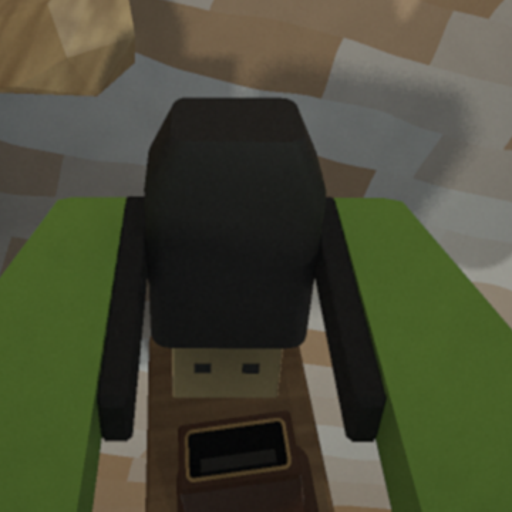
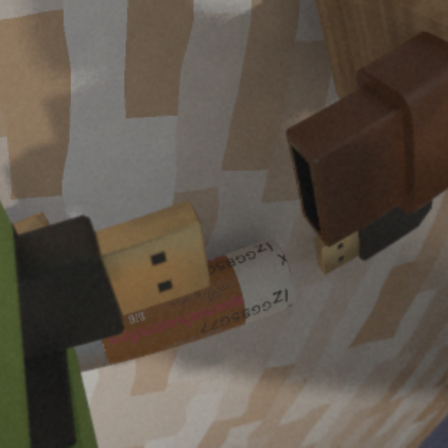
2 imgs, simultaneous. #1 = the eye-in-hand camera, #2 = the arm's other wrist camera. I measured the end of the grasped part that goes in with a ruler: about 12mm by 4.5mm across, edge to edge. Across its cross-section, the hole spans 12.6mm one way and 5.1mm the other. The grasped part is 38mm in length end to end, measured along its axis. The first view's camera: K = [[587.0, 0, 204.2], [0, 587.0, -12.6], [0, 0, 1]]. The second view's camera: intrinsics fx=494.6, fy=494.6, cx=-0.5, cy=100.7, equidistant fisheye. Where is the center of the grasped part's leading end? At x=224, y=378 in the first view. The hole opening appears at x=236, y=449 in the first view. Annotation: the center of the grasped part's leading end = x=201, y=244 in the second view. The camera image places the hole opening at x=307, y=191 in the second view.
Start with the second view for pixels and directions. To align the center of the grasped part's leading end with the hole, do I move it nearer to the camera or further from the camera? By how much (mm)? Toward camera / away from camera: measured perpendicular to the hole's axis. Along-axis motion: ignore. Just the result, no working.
Nearer, 0.1 mm
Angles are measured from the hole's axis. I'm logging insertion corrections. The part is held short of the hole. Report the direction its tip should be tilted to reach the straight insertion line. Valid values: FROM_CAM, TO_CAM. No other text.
TO_CAM
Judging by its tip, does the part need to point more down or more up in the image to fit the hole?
up
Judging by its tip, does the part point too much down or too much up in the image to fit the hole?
down
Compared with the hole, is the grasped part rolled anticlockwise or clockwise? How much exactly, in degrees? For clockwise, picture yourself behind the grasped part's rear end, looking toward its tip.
Clockwise, 3°
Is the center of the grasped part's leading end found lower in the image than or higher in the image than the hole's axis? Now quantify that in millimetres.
Higher, 0.2 mm
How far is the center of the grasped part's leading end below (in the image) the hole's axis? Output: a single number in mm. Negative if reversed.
-0.2
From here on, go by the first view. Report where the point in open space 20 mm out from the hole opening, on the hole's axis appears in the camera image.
x=219, y=353
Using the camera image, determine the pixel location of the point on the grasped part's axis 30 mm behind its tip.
x=233, y=188
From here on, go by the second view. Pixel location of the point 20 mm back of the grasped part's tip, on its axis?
x=46, y=293
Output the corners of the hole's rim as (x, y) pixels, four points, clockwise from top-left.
x=290, y=142, x=310, y=163, x=322, y=237, x=304, y=214
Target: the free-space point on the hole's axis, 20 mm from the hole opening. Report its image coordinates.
x=164, y=262
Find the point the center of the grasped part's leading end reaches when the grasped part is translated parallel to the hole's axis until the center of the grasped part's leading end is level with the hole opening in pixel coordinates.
x=306, y=190
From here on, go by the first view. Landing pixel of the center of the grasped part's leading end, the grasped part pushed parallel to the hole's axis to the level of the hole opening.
x=236, y=447
